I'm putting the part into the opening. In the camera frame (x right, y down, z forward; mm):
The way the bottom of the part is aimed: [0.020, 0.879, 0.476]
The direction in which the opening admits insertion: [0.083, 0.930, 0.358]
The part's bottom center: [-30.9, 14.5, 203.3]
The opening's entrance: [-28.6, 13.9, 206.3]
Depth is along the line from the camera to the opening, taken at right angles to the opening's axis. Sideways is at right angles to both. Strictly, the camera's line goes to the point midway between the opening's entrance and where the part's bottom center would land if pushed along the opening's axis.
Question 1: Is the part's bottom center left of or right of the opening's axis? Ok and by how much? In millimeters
Left, 2.7 mm
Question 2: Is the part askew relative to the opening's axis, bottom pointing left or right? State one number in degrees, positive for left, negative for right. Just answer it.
2.0
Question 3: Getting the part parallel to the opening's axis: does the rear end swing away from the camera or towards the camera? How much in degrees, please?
Away, 7.9°
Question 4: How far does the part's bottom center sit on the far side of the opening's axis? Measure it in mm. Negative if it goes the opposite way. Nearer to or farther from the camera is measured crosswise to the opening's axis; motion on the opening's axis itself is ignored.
-2.5
